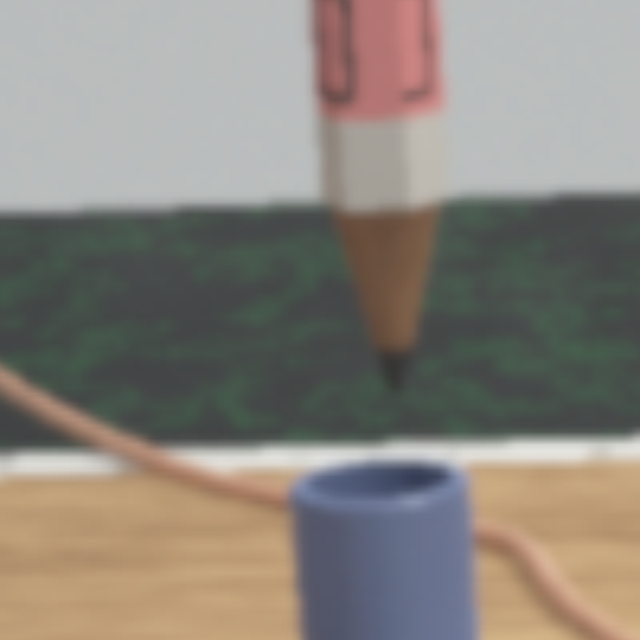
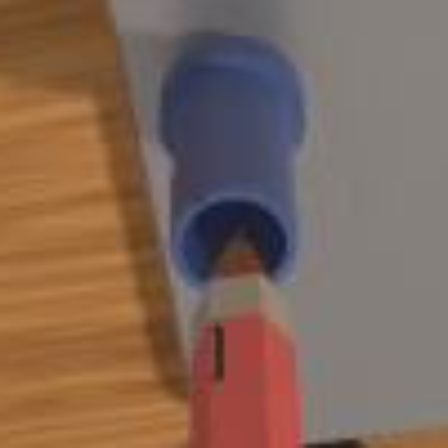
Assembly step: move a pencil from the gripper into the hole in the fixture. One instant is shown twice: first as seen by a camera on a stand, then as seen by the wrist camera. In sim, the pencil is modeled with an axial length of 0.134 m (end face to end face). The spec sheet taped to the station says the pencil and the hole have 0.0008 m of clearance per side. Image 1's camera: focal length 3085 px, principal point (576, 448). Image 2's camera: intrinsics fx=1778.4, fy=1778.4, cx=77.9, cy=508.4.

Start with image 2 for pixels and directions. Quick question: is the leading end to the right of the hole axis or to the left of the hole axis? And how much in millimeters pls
Right, 0.5 mm

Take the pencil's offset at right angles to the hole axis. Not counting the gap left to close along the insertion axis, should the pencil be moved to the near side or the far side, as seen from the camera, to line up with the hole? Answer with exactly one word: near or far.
far

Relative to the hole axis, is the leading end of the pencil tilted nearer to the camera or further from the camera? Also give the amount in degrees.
0°

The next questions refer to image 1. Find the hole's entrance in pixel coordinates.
(379, 479)

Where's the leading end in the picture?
(396, 393)

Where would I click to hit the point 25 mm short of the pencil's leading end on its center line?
(379, 100)

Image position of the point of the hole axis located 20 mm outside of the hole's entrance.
(363, 245)

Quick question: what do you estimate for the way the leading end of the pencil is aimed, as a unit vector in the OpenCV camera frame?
[0.04, 0.97, 0.25]

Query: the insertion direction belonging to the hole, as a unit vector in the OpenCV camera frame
[0.05, 0.97, 0.25]

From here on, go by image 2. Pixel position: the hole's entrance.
(233, 245)

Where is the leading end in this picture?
(238, 232)

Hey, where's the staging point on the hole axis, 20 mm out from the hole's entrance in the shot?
(235, 341)

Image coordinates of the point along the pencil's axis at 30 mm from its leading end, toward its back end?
(243, 386)

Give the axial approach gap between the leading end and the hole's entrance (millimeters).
6.1 mm

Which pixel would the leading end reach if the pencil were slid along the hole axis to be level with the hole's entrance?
(237, 205)

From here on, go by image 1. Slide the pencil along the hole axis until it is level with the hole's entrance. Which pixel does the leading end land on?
(401, 462)

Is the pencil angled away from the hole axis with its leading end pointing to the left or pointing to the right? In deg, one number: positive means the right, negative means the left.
-1

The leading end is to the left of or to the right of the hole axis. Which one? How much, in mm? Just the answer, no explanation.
Right, 2.0 mm
